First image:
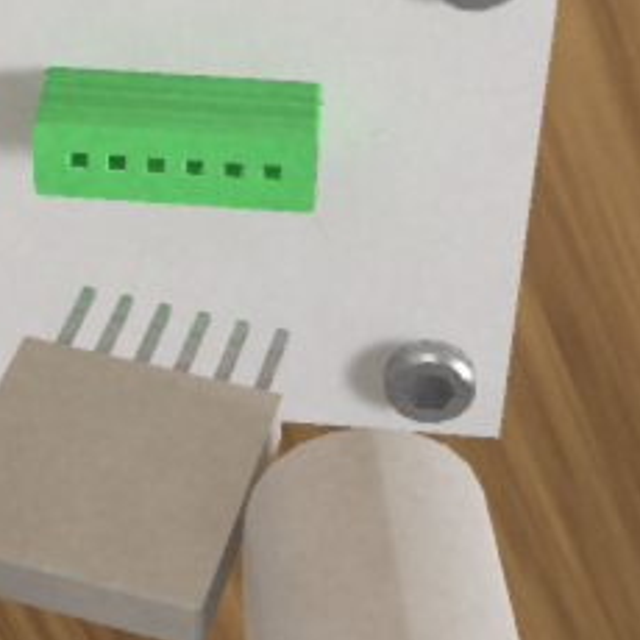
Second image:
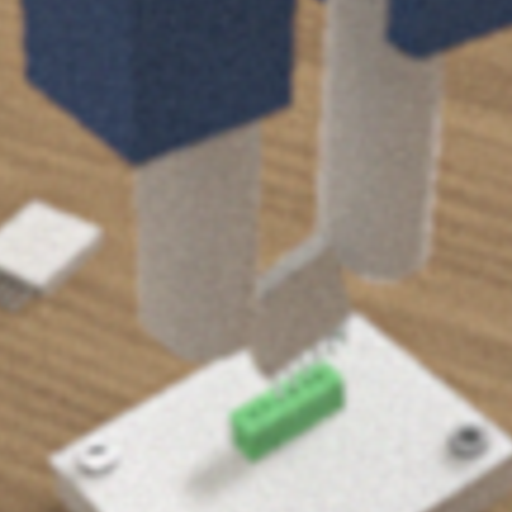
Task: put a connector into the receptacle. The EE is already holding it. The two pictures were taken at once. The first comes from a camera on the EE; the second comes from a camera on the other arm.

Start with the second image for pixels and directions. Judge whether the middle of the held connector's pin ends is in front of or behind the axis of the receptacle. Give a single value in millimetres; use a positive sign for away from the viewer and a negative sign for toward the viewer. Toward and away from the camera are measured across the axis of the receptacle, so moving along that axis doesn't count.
-3.4
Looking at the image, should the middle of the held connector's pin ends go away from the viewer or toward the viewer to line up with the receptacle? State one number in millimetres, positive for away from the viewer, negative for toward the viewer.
3.4
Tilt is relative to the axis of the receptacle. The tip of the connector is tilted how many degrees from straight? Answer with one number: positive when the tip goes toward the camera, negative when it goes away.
-9°
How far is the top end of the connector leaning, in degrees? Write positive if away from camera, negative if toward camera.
-9°
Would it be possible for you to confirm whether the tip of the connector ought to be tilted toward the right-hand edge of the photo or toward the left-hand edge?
It ought to be tilted toward the left-hand edge.
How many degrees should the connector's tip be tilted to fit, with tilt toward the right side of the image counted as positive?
-9°
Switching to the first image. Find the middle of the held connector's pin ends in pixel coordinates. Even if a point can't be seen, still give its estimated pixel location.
[185, 312]
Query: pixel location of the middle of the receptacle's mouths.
[174, 167]
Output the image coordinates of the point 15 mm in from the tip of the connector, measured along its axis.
[109, 477]
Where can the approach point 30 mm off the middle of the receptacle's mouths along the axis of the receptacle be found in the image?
[129, 490]
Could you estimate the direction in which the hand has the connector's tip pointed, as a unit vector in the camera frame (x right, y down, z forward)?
[0.33, -0.53, 0.79]
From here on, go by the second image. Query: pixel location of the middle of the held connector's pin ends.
[312, 369]
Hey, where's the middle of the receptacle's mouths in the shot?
[286, 394]
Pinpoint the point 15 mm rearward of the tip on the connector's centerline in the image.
[293, 309]
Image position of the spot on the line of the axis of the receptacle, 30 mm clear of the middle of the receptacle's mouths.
[275, 247]
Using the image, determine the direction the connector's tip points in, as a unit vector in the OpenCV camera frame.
[0.14, 0.53, 0.83]
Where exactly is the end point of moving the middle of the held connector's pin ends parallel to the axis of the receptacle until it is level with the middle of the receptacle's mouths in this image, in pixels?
[315, 408]
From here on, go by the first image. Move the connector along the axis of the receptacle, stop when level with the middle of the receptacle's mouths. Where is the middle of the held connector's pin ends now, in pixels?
[194, 233]
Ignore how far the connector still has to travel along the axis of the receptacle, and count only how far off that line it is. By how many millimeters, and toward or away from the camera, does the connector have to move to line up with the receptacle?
5.0 mm toward the camera.
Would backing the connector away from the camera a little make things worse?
Yes
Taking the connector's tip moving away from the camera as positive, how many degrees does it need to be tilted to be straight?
3°
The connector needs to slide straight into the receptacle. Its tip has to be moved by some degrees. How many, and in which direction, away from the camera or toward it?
3 degrees, away from the camera.
